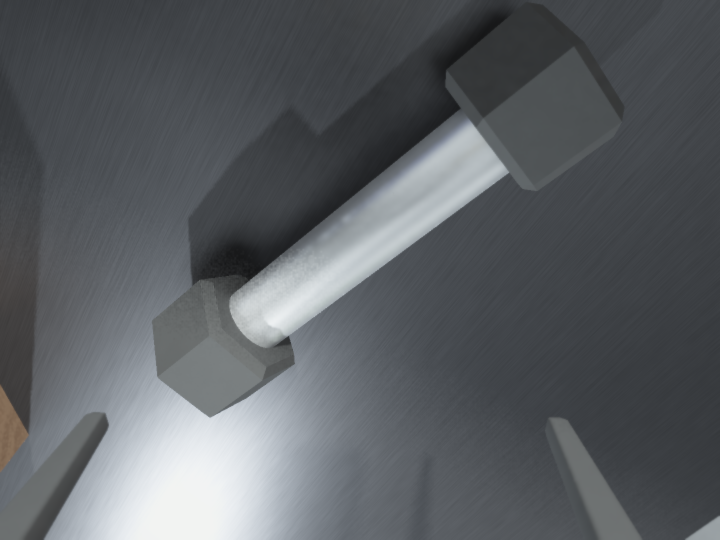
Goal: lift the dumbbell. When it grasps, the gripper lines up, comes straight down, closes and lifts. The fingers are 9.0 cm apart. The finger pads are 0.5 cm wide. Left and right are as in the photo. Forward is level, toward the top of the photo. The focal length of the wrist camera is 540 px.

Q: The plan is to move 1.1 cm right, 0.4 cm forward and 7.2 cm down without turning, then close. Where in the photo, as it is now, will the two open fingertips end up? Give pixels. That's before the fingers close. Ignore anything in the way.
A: (236, 248) and (519, 249)

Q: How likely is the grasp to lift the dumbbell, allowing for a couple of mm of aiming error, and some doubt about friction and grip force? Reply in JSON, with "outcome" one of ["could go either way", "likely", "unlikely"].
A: {"outcome": "unlikely"}

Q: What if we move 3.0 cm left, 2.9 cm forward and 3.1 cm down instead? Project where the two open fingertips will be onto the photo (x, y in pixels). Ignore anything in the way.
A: (12, 228) and (397, 229)

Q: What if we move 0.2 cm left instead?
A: (98, 419) and (536, 424)

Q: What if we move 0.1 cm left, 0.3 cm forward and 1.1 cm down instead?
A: (119, 371) and (527, 375)

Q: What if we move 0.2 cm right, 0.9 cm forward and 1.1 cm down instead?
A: (132, 349) and (550, 352)

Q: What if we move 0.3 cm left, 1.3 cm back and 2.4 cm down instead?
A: (147, 390) and (499, 394)
